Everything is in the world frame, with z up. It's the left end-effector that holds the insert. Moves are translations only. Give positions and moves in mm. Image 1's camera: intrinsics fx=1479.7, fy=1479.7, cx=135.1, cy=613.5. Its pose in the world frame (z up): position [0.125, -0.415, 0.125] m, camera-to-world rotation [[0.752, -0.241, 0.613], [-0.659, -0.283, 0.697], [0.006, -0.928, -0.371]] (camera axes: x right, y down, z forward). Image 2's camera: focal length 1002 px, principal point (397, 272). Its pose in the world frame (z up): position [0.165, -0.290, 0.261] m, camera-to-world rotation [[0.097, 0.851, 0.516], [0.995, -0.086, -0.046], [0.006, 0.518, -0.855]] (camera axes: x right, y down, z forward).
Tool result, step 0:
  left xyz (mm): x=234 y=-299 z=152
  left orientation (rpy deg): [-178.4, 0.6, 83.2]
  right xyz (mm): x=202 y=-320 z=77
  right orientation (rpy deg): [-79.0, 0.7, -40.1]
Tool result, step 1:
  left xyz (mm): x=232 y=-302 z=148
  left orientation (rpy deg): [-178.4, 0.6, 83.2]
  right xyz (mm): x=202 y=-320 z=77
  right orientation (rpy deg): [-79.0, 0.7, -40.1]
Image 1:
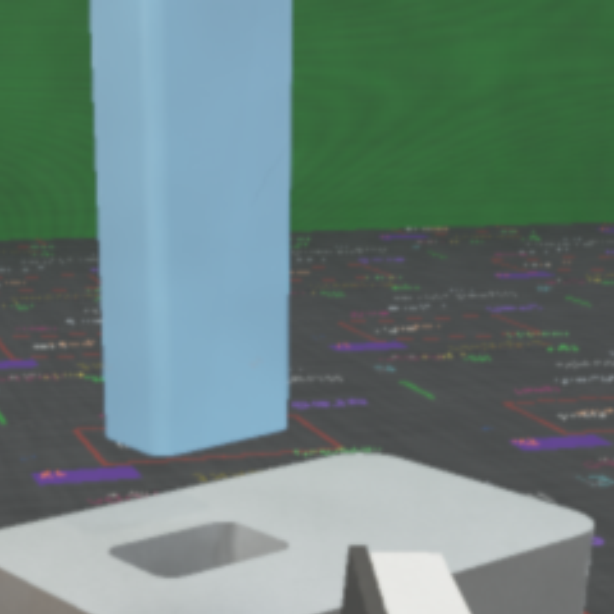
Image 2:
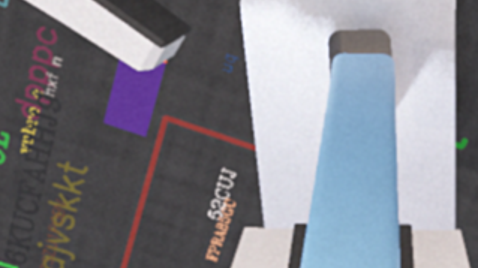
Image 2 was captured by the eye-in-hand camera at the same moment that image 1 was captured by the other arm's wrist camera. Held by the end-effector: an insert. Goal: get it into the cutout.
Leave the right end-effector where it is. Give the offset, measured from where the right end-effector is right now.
x=0 y=0 z=0
